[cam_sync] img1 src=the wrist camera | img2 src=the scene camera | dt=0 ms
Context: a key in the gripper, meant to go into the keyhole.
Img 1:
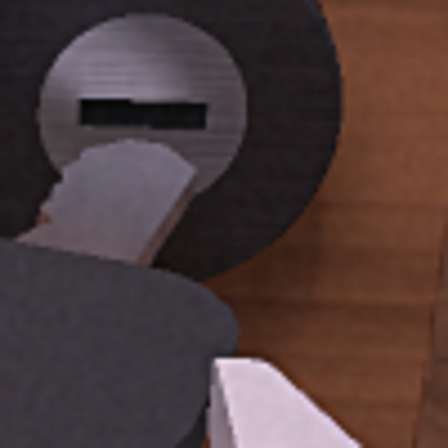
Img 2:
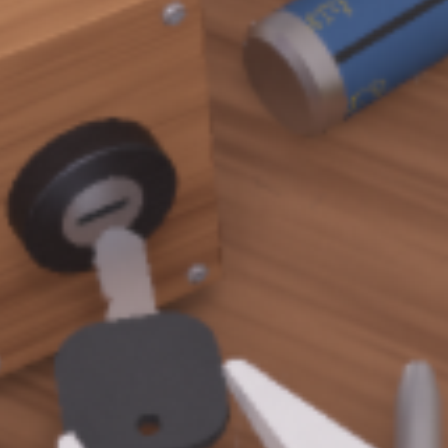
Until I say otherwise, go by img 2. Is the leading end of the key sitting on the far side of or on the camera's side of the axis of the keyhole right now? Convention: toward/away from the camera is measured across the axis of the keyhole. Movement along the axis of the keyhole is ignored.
Far side
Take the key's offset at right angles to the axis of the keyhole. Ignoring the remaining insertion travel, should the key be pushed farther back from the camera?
No.
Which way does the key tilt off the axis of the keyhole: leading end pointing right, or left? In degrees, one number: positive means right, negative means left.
18.5
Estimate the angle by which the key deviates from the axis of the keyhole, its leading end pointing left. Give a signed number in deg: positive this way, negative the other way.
-18.5
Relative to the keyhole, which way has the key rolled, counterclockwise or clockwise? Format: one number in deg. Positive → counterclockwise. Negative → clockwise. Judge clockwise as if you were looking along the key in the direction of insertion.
0.0
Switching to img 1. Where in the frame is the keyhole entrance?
[142, 114]
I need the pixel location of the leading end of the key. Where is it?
[146, 154]
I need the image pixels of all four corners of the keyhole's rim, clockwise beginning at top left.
[79, 97], [208, 102], [205, 130], [77, 126]
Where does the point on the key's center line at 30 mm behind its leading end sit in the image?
[5, 349]
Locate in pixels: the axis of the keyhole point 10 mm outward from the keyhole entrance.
[149, 168]
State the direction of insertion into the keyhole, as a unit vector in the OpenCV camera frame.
[0.04, -0.48, 0.88]
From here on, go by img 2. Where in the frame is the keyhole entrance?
[102, 211]
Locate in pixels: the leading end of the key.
[114, 231]
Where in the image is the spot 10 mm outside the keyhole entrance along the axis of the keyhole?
[129, 251]
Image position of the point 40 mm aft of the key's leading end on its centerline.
[148, 429]
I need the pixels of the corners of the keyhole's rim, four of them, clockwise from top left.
[77, 217], [126, 197], [127, 205], [78, 226]
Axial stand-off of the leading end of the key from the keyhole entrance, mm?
3.7 mm
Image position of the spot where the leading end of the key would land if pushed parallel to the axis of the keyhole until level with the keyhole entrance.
[104, 217]
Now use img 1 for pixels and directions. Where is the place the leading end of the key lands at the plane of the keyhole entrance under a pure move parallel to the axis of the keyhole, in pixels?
[143, 134]
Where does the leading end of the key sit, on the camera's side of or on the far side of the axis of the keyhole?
Far side
